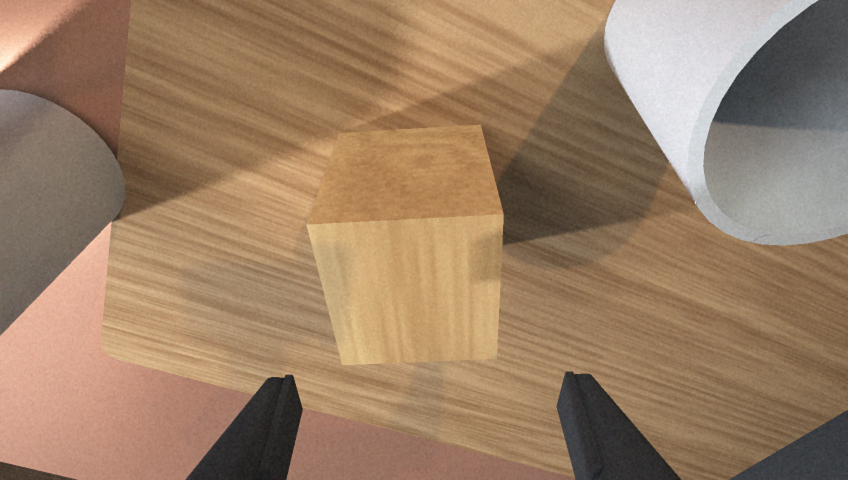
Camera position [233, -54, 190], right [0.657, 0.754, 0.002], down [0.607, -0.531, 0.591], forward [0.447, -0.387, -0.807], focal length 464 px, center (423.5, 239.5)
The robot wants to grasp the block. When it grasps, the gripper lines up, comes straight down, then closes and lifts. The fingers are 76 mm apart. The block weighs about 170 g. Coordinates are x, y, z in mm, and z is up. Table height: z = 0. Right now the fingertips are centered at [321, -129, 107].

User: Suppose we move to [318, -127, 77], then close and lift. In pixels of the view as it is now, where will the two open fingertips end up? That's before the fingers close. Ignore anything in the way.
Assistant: [312, 312] and [537, 309]

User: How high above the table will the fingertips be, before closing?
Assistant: 77 mm

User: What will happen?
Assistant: The fingers miss it, and close on air.

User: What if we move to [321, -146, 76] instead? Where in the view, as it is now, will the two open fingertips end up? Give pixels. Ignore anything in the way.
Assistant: [284, 339] and [497, 337]

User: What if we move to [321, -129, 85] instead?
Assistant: [312, 336] and [544, 333]

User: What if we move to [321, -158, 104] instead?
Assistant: [240, 421] and [478, 418]

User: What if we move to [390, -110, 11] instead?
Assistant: [468, 278] and [618, 276]

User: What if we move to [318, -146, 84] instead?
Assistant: [274, 351] and [496, 348]
